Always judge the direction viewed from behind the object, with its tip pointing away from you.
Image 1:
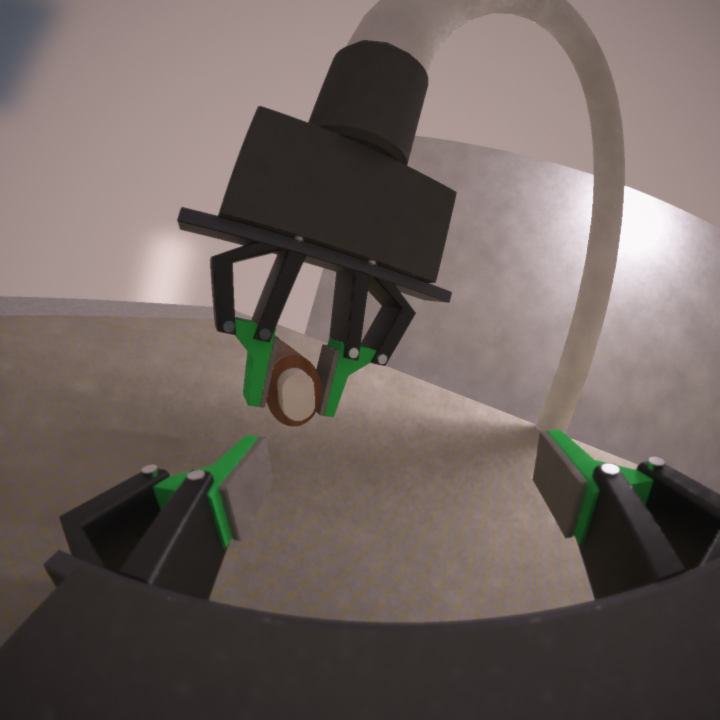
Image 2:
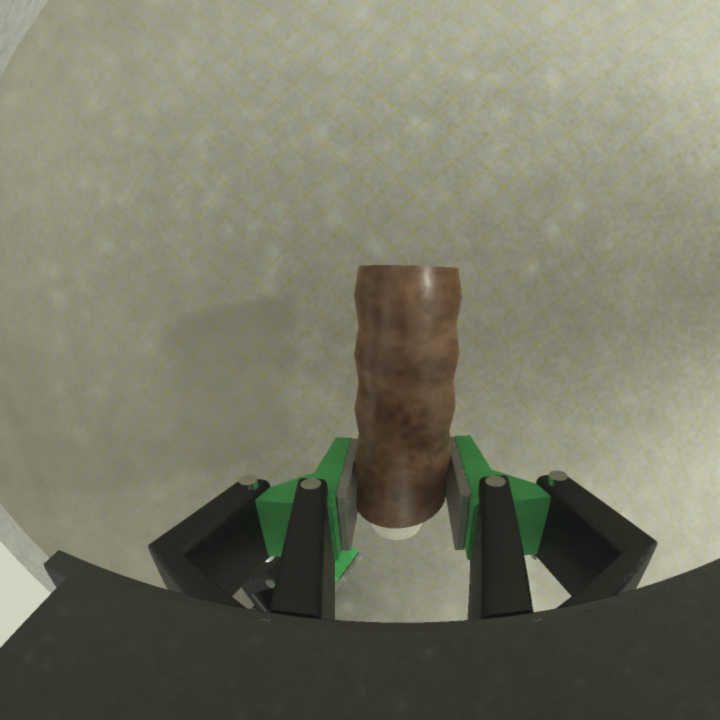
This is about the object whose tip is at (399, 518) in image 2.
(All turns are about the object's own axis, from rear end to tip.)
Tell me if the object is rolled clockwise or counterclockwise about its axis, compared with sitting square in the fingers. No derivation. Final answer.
Clockwise
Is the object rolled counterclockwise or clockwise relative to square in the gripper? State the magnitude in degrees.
17.2 degrees clockwise
